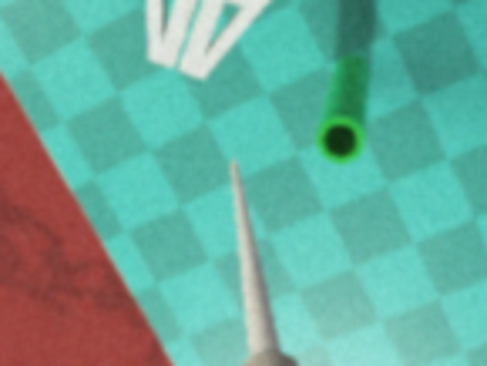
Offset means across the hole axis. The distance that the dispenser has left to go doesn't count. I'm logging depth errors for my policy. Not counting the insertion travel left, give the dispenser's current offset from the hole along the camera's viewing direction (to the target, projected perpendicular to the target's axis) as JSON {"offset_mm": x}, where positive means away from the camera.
{"offset_mm": -2.0}
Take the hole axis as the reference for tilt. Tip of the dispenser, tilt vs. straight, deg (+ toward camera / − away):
22°
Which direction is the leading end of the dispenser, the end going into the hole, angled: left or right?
left
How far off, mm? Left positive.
19.1 mm
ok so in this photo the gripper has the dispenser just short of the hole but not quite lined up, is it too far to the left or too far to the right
too far to the left
